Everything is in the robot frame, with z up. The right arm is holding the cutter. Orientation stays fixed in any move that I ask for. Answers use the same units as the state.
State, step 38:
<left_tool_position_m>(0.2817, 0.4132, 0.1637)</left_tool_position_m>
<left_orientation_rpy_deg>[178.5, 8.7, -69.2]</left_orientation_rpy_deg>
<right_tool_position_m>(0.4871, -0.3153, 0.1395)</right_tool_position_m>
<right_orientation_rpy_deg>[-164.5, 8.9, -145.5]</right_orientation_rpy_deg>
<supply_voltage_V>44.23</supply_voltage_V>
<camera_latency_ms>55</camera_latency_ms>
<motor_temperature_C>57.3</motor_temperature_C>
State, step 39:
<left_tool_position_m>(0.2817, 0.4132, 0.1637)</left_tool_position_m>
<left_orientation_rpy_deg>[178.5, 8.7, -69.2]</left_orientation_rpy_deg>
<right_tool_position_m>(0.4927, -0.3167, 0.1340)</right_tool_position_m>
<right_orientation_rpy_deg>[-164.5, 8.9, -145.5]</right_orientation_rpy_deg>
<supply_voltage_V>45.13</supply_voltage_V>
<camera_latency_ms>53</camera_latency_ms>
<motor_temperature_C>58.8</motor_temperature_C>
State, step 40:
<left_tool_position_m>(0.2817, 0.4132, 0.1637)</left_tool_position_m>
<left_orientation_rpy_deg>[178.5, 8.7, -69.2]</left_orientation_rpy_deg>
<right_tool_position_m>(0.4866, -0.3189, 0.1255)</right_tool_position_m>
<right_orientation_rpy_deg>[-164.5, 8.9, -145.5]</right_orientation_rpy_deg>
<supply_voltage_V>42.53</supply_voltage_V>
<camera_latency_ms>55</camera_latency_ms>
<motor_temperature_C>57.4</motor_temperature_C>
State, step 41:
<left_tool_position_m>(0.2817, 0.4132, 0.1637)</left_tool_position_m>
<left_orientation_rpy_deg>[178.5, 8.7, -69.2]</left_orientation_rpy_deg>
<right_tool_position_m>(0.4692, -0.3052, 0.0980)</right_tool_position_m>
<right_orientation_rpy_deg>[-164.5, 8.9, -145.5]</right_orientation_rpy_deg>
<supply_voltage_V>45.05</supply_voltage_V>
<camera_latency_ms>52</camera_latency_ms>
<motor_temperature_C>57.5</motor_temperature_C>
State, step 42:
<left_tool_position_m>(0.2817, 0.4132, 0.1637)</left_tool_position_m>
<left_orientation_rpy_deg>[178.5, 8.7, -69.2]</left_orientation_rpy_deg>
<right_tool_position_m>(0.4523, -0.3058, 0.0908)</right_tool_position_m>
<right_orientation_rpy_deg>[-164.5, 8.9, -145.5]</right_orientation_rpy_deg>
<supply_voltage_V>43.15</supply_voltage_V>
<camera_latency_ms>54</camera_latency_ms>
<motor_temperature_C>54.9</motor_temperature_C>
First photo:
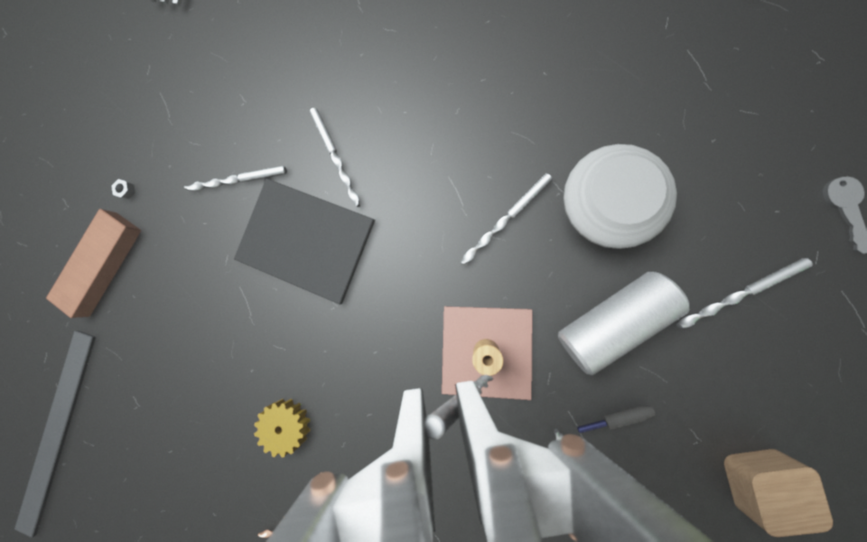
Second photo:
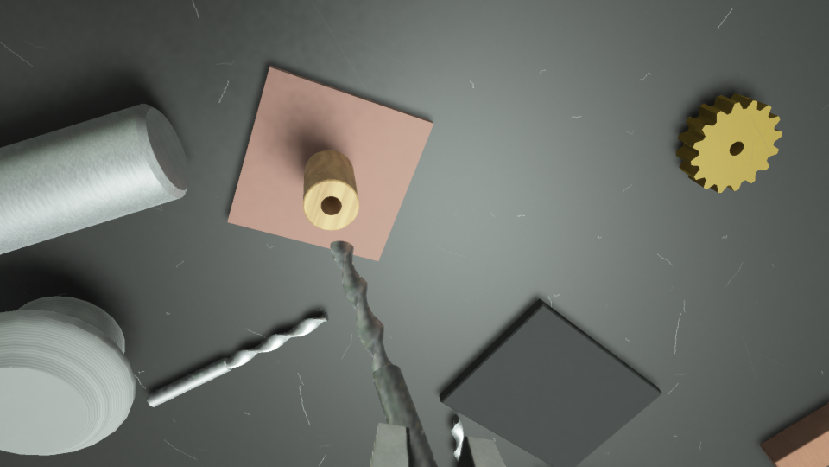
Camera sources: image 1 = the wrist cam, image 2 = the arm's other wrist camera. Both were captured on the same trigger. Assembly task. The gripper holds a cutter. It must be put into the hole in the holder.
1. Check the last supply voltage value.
43.15 V
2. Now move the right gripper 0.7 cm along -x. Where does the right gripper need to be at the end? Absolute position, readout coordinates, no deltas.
(0.4453, -0.3058, 0.0908)
